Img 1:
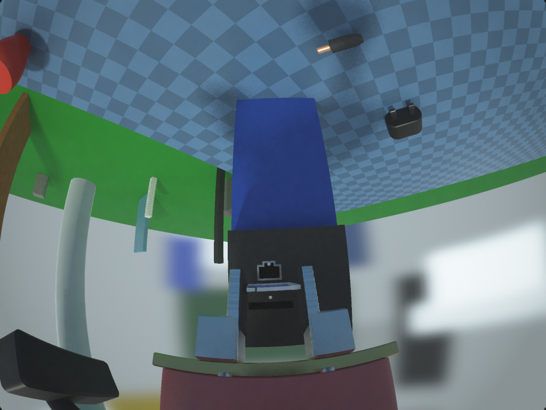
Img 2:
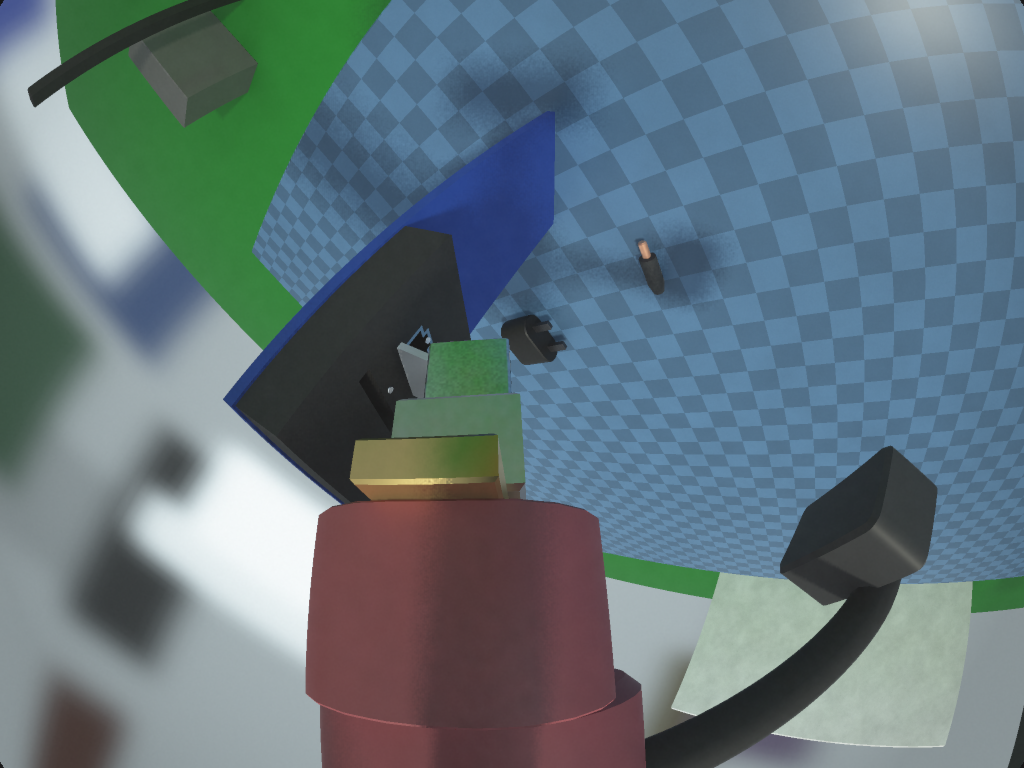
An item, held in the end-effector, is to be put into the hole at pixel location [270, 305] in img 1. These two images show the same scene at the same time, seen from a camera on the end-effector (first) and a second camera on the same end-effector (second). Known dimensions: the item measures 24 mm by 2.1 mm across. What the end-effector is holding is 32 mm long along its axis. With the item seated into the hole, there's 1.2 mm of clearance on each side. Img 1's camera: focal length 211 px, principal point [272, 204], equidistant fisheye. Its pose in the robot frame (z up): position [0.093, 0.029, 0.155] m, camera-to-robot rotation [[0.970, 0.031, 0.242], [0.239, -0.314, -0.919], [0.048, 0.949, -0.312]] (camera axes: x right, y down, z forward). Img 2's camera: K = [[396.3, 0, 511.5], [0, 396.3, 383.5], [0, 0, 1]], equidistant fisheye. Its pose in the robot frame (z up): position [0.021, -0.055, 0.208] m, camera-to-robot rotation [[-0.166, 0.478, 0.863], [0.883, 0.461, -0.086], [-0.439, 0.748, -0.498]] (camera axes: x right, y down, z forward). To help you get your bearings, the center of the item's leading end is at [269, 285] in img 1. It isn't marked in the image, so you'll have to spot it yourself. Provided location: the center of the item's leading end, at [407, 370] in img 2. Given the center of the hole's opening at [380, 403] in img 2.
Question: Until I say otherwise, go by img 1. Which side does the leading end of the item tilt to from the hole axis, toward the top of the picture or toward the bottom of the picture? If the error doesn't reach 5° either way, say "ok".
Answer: ok

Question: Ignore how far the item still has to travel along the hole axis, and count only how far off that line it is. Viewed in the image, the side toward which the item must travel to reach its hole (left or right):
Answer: Right

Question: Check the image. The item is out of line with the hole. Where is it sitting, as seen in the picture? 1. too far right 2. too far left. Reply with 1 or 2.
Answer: 2

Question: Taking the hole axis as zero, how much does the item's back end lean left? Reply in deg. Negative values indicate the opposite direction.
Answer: -5

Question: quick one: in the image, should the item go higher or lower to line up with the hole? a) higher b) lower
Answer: b

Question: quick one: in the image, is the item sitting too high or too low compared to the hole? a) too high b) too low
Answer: a
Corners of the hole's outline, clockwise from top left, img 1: [248, 302], [293, 300], [293, 307], [248, 309]
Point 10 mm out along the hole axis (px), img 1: [270, 308]
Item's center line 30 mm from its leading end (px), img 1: [273, 288]
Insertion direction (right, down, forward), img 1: [0.00, 0.31, 0.95]
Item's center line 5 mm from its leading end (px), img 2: [421, 377]
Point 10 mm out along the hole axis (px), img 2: [408, 416]
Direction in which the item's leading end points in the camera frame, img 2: [-0.90, -0.38, 0.22]
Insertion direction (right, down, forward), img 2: [-0.90, -0.34, 0.29]
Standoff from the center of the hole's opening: 1 mm
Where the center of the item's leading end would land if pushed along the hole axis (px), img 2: [404, 369]
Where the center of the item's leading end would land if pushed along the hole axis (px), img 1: [269, 285]

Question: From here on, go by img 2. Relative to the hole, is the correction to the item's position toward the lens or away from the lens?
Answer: Toward the lens

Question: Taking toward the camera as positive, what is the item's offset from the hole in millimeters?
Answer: -5 mm
